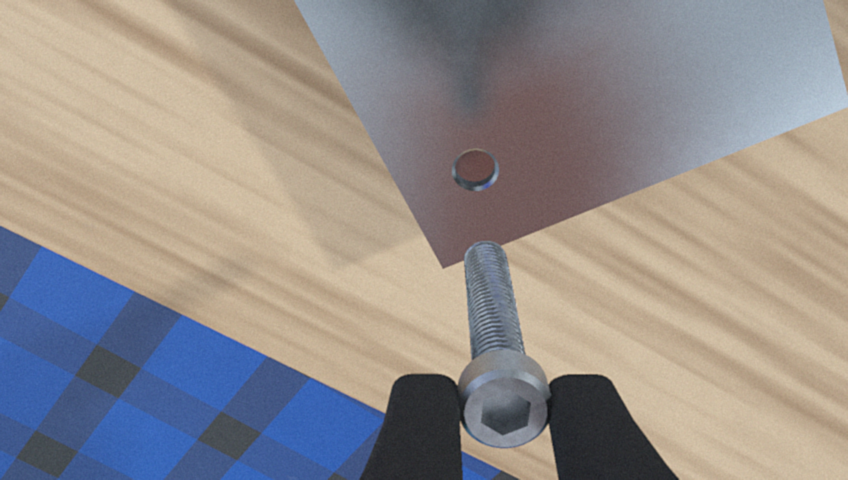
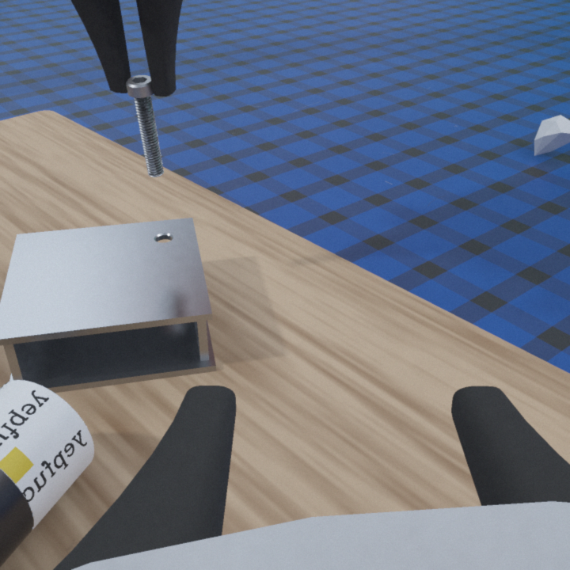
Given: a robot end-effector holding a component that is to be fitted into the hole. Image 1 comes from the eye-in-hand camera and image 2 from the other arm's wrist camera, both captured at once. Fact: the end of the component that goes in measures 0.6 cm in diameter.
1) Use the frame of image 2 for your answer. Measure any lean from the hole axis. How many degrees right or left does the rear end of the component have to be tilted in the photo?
3° right.
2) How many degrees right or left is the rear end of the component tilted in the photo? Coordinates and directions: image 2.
3° left.
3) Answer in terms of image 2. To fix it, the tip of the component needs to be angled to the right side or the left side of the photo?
It needs to be angled to the left side.
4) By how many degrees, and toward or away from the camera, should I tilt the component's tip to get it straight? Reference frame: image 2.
7 degrees, toward the camera.
